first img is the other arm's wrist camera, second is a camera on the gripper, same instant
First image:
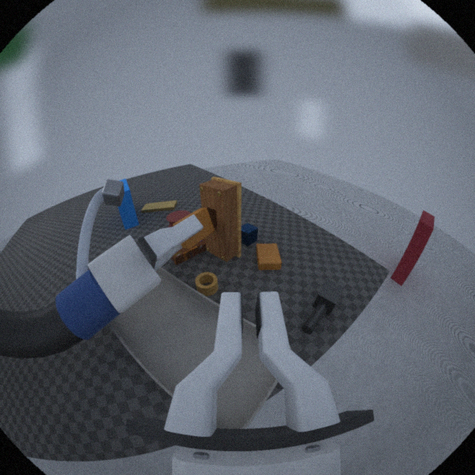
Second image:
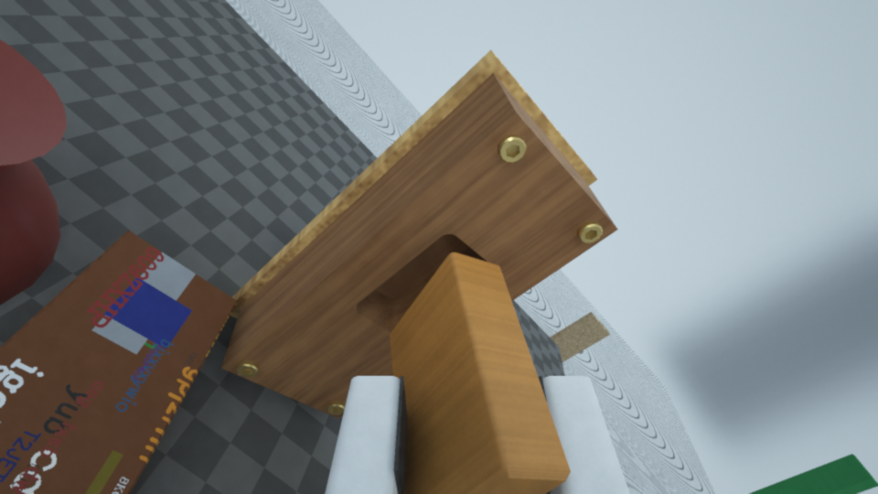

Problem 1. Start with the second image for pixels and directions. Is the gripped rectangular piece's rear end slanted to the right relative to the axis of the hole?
yes

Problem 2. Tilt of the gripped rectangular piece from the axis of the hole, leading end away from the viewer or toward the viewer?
toward

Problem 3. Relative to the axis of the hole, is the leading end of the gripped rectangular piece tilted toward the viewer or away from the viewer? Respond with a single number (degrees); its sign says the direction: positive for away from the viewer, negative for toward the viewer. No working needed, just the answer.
-6

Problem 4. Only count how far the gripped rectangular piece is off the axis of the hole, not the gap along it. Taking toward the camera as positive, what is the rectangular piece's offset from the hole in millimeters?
3 mm

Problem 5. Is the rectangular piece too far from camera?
No

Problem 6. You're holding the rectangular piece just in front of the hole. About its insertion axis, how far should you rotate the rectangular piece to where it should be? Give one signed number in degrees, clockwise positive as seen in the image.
+18°

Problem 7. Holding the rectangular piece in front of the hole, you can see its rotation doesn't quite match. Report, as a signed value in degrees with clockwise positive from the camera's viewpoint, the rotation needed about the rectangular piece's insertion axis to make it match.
+18 degrees

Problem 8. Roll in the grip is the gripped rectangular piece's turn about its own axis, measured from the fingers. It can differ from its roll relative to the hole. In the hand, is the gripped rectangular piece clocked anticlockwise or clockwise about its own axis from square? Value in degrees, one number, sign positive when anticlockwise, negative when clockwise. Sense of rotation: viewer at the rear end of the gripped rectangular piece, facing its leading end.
-29

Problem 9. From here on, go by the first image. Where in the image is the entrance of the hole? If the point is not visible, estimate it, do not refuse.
[212, 220]

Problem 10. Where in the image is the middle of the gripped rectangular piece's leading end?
[207, 219]

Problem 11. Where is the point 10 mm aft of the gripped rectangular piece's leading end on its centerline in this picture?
[202, 222]

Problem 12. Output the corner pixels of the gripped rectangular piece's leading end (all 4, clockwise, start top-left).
[200, 208], [206, 208], [214, 229], [208, 229]

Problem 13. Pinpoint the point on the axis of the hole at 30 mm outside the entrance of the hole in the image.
[195, 229]

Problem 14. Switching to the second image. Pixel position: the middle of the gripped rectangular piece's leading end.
[441, 299]

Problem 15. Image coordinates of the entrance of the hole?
[420, 288]

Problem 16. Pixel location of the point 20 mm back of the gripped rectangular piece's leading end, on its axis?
[455, 370]

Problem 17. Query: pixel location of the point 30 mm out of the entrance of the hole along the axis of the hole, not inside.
[429, 384]

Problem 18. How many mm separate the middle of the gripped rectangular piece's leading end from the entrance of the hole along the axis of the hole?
8 mm

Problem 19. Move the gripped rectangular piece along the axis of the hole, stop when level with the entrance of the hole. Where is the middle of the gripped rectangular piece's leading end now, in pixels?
[437, 276]

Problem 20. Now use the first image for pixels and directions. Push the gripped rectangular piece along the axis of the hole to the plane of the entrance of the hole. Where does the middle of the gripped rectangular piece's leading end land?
[212, 216]

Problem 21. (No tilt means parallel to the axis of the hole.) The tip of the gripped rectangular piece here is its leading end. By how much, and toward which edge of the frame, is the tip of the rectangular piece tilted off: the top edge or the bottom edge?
4° toward the top edge

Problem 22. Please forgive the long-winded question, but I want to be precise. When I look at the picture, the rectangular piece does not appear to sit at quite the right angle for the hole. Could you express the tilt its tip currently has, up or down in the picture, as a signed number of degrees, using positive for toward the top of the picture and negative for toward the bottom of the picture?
+4°
